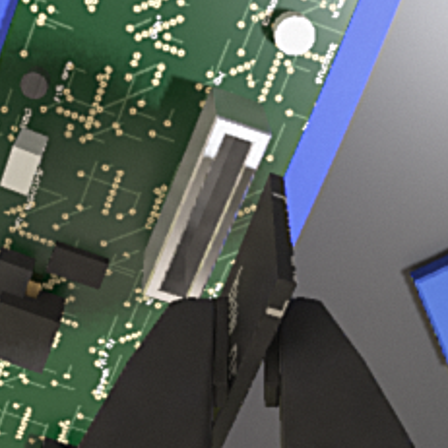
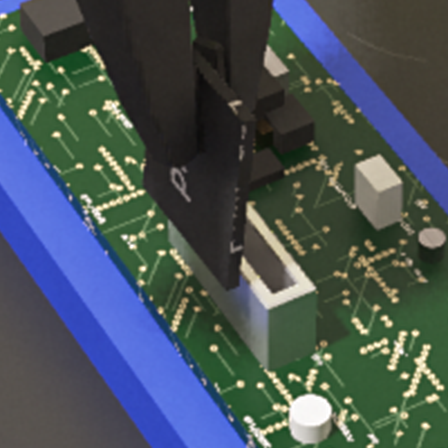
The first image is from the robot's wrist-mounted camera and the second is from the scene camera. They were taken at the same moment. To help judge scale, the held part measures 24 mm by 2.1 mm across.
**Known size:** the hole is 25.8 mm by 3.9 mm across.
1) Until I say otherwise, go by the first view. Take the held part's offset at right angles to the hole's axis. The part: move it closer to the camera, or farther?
Closer
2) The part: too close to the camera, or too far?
Too far
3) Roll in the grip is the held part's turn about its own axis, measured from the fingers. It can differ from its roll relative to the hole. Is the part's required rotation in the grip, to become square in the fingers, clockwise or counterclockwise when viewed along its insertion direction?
Counterclockwise
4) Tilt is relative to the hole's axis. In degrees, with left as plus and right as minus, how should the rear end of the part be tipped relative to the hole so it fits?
-5°
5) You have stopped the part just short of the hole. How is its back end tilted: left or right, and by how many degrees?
Left, 5°
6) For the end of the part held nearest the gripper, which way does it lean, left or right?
left
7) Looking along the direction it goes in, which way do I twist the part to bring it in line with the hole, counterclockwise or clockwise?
Twist it 2° clockwise.
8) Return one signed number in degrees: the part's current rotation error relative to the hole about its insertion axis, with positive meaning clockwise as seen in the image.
-2
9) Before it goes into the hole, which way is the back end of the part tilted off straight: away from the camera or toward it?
The back end is tilted 3° toward the camera.
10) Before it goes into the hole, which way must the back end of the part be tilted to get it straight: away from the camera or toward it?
The back end must be tilted 3° away from the camera.
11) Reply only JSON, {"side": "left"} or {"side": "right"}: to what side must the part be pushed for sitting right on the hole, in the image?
{"side": "left"}
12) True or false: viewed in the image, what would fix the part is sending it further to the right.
False
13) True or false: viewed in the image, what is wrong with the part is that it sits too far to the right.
True
